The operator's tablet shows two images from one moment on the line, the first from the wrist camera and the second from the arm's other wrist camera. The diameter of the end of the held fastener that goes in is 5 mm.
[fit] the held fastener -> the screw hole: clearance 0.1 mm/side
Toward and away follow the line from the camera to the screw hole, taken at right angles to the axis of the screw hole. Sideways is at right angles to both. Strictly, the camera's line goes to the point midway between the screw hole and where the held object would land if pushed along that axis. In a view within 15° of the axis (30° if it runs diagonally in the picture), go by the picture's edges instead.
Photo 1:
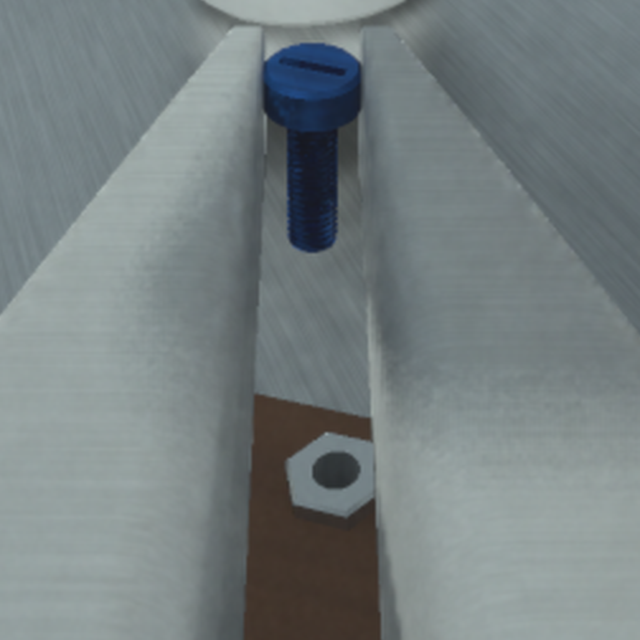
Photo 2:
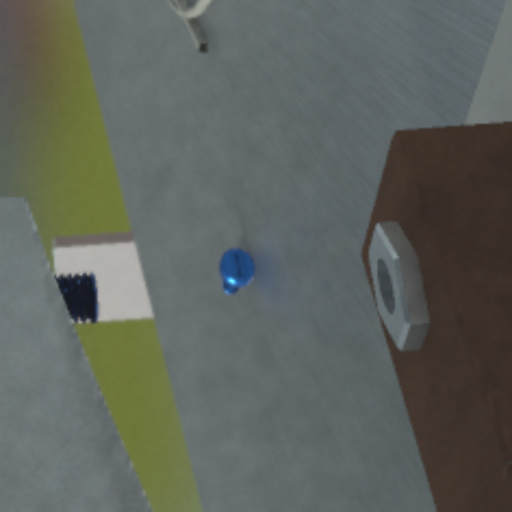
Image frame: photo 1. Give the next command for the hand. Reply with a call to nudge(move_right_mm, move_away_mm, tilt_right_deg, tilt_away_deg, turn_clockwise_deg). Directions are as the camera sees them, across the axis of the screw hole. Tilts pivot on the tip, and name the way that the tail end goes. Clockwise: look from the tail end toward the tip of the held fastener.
nudge(0.0, -1.4, -5, 2, 0)
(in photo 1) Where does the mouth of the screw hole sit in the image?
(336, 470)
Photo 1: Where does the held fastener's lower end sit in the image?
(312, 237)
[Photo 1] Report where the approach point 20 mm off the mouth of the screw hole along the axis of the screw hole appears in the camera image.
(321, 322)
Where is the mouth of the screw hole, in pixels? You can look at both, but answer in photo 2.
(385, 285)
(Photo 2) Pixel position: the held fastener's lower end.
(95, 297)
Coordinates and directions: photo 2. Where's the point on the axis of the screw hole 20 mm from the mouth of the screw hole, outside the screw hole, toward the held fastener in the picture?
(189, 300)
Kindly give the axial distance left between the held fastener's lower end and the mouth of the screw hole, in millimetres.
29.5 mm
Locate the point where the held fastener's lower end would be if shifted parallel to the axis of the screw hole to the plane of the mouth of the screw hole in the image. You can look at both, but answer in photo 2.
(381, 276)
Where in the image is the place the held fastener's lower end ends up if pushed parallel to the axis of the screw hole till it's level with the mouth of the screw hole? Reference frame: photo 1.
(334, 460)
